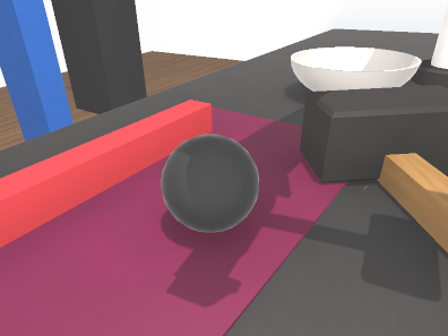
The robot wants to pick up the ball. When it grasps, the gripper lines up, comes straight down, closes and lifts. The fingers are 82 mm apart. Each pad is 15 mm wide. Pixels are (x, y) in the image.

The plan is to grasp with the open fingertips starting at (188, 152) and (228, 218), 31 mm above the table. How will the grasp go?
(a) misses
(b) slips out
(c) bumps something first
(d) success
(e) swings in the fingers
d
